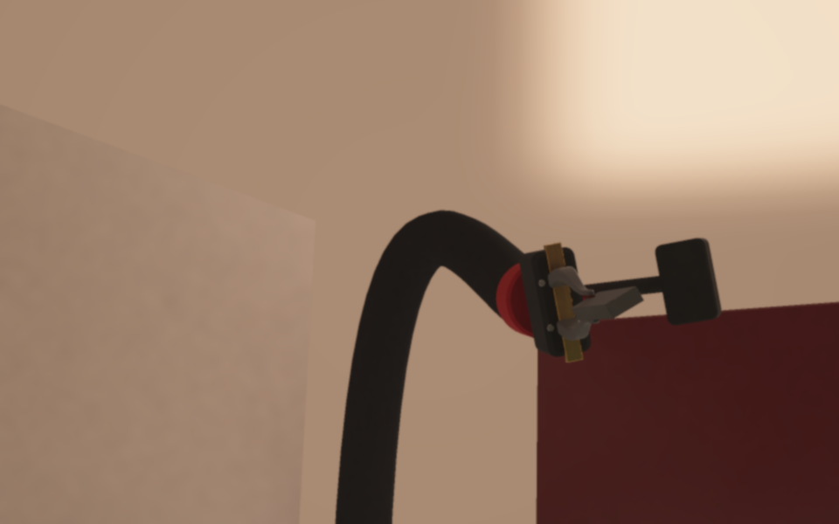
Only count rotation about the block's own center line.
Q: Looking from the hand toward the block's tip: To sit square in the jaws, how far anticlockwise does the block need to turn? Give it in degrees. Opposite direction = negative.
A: 18.7
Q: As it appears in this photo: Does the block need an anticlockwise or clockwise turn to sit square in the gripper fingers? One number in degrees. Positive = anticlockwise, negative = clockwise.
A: -18.7
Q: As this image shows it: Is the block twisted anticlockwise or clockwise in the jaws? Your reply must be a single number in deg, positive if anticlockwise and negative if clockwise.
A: 18.7
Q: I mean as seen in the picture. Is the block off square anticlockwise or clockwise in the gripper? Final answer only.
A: Anticlockwise
